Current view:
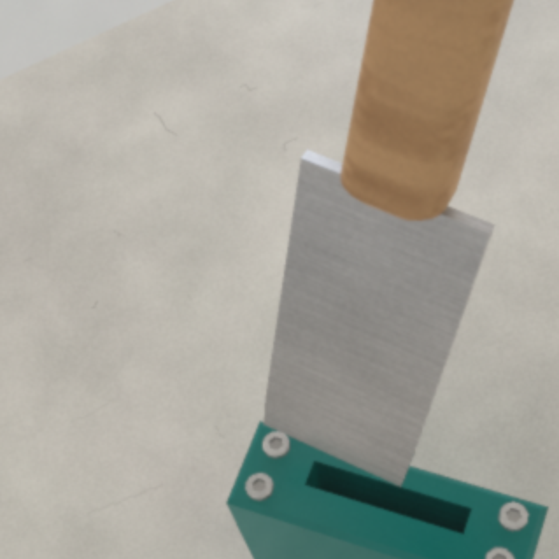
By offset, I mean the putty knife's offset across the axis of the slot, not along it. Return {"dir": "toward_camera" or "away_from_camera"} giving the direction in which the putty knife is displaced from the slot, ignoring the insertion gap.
{"dir": "away_from_camera"}

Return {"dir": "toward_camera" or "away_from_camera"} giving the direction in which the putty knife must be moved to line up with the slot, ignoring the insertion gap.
{"dir": "toward_camera"}

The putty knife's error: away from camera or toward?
Away from the camera.

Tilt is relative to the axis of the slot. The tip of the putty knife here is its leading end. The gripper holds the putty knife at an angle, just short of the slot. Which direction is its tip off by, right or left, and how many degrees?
Left, 14 degrees

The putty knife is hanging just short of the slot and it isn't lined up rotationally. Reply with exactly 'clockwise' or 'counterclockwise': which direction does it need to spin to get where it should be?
counterclockwise

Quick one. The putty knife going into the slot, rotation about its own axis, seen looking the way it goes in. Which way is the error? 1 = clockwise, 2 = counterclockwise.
1

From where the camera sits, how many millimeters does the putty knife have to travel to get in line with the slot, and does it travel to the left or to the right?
8.7 mm, to the right

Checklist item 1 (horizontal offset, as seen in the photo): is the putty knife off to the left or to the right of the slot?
Left

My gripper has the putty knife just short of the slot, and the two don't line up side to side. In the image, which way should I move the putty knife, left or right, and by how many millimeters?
Right, 8.7 mm

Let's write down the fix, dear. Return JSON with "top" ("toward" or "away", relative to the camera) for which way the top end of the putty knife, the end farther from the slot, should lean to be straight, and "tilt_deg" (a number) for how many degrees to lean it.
{"top": "toward", "tilt_deg": 11}

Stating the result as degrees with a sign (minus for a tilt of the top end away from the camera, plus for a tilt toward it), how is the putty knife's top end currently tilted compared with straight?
-11°

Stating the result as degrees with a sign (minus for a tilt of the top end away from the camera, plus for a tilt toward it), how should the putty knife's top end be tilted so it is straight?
+11°
